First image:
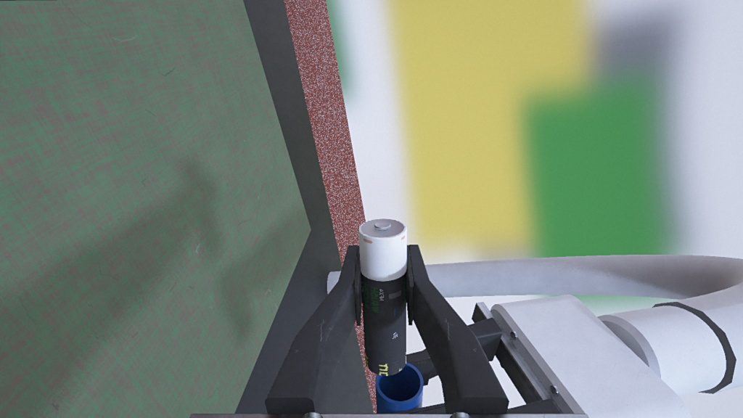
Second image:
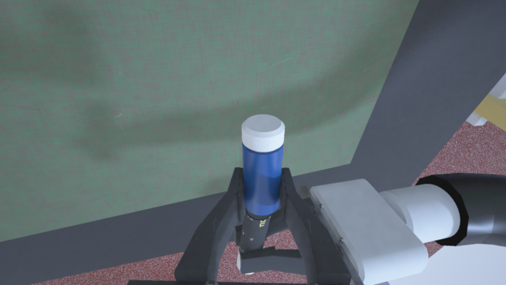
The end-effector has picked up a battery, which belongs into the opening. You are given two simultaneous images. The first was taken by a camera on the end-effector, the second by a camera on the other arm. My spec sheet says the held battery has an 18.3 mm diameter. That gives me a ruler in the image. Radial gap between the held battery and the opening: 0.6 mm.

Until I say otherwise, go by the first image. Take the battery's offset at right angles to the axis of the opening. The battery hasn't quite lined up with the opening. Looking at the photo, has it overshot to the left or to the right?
It has overshot to the left.

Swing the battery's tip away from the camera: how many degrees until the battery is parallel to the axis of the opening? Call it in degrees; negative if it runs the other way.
8
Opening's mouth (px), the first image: (399, 381)
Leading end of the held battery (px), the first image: (385, 360)
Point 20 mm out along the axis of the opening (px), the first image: (399, 352)
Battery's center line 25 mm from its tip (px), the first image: (384, 314)
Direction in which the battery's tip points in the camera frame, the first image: [0.03, 0.93, 0.37]
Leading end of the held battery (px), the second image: (258, 209)
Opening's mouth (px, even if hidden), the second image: (261, 201)
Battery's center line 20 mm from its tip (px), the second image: (254, 228)
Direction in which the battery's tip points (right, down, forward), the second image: [0.13, -0.83, -0.54]
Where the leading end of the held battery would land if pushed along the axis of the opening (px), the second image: (258, 194)
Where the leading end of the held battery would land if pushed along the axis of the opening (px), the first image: (386, 380)
